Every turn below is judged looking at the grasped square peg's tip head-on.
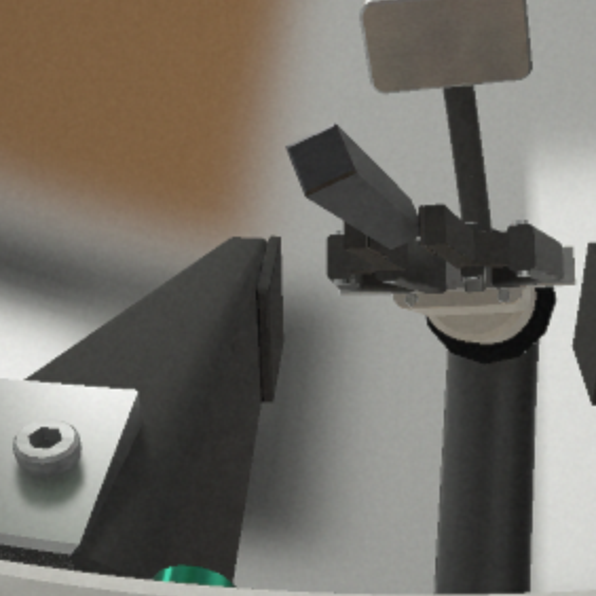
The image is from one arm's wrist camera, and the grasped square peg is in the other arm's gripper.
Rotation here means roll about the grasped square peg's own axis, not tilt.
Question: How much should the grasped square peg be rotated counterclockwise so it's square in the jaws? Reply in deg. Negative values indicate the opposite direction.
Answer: -22

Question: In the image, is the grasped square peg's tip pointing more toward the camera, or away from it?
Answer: toward
